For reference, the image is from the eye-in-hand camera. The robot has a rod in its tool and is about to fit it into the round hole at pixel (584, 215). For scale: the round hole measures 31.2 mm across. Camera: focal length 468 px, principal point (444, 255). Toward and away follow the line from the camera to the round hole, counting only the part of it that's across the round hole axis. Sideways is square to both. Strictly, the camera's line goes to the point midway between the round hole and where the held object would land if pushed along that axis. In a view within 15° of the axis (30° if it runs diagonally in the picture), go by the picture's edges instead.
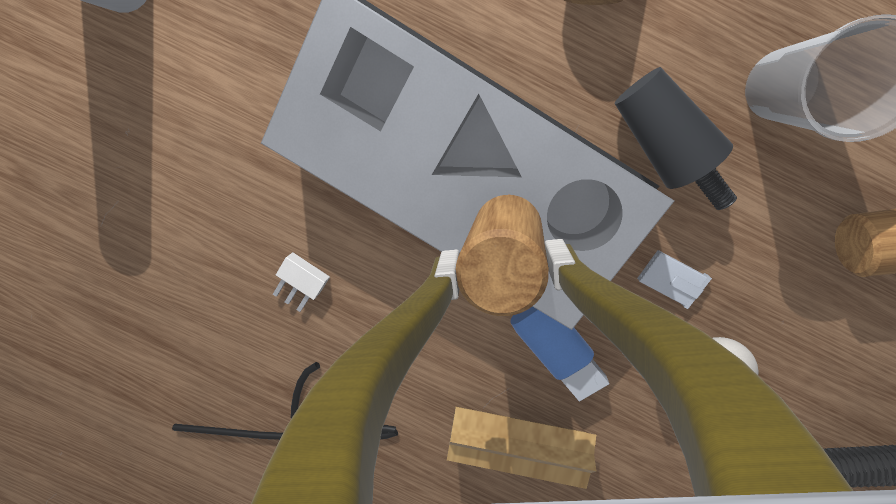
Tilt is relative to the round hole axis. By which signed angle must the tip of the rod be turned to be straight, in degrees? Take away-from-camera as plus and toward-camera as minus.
-1.9°
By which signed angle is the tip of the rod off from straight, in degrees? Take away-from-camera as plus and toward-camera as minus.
+1.9°
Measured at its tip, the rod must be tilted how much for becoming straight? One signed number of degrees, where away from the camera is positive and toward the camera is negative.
-1.9°
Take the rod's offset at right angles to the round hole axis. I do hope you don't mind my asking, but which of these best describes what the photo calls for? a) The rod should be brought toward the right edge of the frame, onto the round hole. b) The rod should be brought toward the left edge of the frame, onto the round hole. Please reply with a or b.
a
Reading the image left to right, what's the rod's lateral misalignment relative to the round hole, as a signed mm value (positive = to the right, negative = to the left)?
-31.7 mm
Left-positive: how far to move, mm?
-31.7 mm
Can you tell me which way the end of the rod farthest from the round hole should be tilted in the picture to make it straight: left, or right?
Right
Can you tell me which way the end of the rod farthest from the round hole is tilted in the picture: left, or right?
Left
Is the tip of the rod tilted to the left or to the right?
The tip is tilted to the right.
